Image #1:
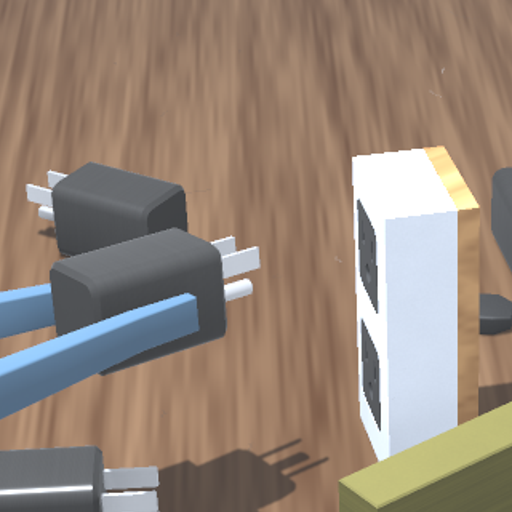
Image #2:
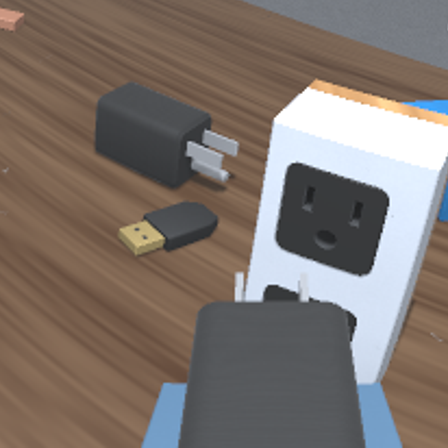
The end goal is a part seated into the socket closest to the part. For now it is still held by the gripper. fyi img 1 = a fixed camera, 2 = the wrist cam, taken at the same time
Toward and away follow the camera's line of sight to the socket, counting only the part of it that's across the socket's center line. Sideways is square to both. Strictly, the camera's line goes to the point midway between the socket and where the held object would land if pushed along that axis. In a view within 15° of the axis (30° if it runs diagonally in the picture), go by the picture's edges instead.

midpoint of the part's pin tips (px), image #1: [248, 267]
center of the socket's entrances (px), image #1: [367, 256]
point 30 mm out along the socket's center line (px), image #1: [270, 268]
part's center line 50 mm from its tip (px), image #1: [103, 311]
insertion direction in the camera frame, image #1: [0.97, -0.13, 0.18]
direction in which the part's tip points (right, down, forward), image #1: [0.79, -0.28, 0.54]
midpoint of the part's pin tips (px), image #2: [271, 301]
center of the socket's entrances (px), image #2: [329, 222]
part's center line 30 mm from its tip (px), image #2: [271, 400]
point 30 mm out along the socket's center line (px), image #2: [279, 288]
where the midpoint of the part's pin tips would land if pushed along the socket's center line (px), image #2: [334, 217]
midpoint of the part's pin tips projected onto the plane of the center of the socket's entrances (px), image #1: [368, 252]
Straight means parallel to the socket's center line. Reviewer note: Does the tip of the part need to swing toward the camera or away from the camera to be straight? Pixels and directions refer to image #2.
The tip needs to swing 12° toward the camera.
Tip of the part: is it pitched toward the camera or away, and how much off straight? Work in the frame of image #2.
Away, 12°
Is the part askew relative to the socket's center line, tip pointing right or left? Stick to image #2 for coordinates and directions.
left
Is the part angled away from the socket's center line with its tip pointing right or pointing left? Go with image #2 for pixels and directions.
left
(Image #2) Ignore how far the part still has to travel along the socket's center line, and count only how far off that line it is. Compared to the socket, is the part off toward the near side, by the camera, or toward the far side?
Toward the near side, 2.1 mm.
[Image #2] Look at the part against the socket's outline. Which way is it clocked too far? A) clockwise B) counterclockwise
B
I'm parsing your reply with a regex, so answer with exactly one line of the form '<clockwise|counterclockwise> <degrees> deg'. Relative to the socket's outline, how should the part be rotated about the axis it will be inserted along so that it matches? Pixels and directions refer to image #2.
clockwise 8 deg
